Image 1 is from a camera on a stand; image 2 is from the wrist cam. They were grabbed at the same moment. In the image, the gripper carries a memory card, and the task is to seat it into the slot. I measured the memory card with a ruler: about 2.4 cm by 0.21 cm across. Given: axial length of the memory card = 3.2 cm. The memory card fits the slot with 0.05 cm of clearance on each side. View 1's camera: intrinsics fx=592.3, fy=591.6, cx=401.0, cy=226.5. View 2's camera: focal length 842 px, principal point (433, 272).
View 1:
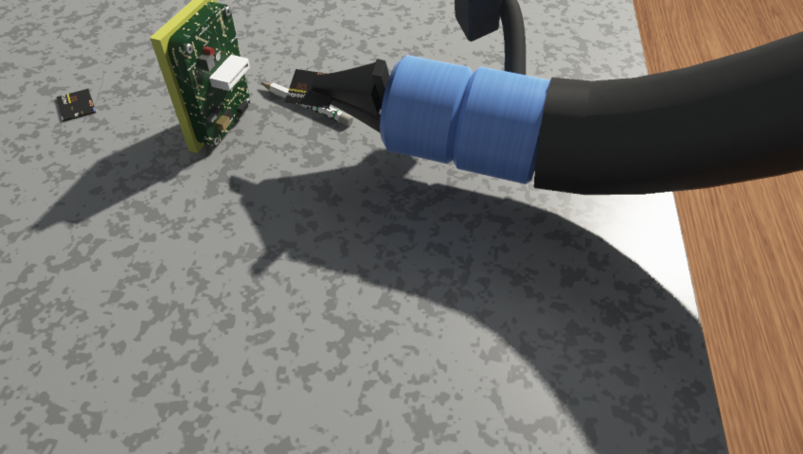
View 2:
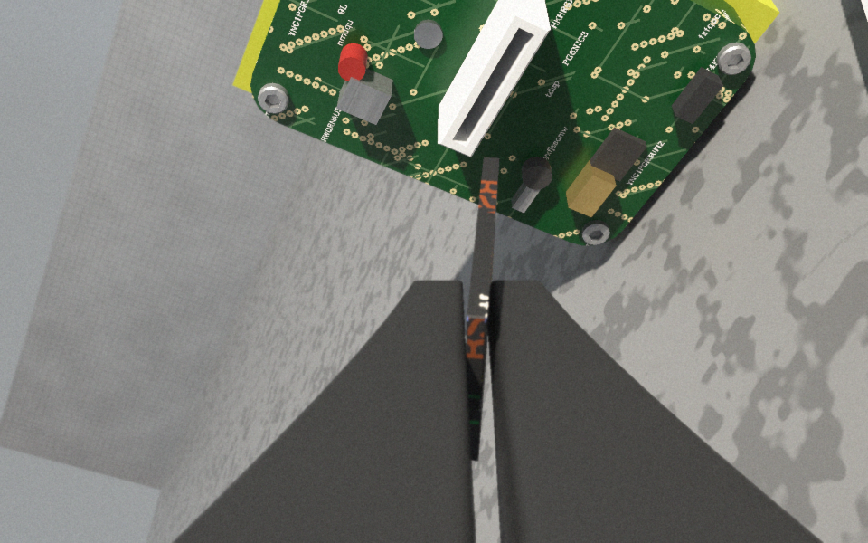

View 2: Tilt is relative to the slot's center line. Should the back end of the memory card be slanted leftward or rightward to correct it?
It should be slanted rightward.
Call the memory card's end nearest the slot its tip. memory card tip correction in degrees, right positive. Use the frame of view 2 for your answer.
-5
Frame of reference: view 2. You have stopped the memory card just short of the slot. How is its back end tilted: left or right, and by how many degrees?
Left, 5°
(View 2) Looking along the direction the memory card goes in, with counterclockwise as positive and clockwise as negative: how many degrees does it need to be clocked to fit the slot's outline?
-26°
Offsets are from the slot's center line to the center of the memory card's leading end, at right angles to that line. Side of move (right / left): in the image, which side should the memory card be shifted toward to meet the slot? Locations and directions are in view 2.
Right
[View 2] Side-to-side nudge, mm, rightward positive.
2 mm
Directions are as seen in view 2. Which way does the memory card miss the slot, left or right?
left
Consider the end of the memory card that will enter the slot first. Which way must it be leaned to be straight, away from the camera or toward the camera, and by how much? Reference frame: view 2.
Toward the camera, 3°
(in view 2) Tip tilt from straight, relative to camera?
3° away from the camera.
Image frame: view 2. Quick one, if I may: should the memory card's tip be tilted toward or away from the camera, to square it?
Toward
